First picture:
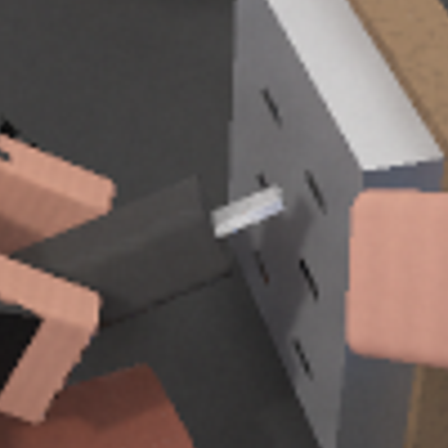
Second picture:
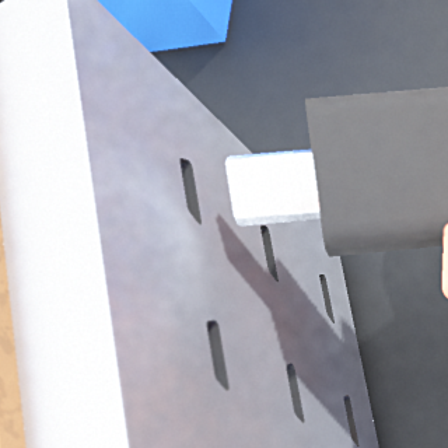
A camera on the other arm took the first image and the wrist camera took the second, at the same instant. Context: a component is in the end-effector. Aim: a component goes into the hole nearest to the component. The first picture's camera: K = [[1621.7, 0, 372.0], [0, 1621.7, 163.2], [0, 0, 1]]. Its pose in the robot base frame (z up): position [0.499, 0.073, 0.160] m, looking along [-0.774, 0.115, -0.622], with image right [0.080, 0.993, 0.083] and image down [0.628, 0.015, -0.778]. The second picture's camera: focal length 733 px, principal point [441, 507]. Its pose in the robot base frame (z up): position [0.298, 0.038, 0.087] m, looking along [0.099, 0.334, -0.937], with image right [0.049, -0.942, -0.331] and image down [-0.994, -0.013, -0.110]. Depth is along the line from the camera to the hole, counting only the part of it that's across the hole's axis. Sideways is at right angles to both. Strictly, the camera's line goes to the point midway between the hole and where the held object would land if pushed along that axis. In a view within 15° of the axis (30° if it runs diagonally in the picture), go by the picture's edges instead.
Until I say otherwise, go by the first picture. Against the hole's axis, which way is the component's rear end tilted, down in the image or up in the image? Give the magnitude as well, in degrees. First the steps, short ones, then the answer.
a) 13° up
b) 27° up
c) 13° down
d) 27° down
Tip at [281, 196]
20 mm back along its center line: [138, 255]
If it were straight, that would be at [129, 222]
The difference has a component of 35.1 px down in the image
At about 7.83 px/mm, that's 35.1 / 7.83 = 4.5 mm
Its rear end leans asin(4.5 / 20) = 13° that way, so its tip points up in the image
=> c
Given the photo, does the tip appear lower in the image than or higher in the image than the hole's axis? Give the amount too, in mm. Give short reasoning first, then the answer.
Tip at [281, 196], hole at [315, 191]
Gap along the axis ≈ 4.2 mm
Pushed straight in, it lands at [311, 190]
Its miss has a component of 0.9 px up in the image
Scale that way ≈ 7.69 px/mm
Offset = 0.9 / 7.69 = 0.1 mm
=> higher, 0.1 mm
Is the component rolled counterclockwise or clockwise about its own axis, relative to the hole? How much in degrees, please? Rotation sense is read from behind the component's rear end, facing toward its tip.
counterclockwise, 24°
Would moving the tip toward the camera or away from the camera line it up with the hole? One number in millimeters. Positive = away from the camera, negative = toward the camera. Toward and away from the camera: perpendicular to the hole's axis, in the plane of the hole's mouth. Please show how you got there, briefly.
The first picture: tip at [281, 196], hole at [315, 191]
The second picture: tip at [231, 190], hole at [190, 189]
Let g be the gap along the axis, d the offset away from the first picture's camera, and s the offset downward in the first picture
s ≈ -0.1 mm
In the first picture it looks 4.6 mm out along the axis: 0.96 g + 0.29 d = 4.6
In the second picture it looks 1.8 mm across the axis (down is positive): 1.0 d - 0.01 s = 1.8
Solving: g = 4.2 mm, d = 1.8 mm
=> -1.8
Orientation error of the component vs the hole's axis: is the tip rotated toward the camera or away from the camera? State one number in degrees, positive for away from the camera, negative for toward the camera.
-19
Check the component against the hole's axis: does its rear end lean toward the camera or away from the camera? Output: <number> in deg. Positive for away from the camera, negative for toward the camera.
19
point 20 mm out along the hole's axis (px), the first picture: [165, 217]
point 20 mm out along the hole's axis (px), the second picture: [355, 111]
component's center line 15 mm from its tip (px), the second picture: [371, 178]
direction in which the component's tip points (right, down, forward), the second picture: [-0.99, 0.12, -0.06]
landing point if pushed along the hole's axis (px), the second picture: [198, 205]
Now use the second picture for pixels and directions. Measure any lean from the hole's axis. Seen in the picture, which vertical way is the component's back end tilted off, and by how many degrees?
Down, 18°
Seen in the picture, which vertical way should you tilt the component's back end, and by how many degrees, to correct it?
Up, 18°
